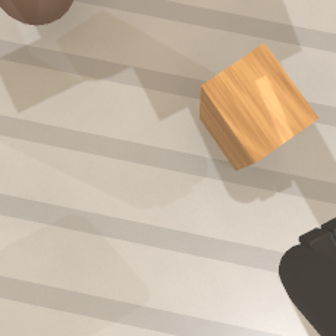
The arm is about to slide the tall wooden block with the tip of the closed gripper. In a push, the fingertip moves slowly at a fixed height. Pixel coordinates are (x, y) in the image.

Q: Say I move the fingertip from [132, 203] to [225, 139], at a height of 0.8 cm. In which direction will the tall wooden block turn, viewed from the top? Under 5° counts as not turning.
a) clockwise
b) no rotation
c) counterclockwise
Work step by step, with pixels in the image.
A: In the image, it goes mostly right.
The center of mass is at [247, 118]. Projected to the push's height, it's at [240, 127].
The push's line passes through the center of mass.
Pushing right, through the center of mass, slides it with almost no turn.
Answer: b
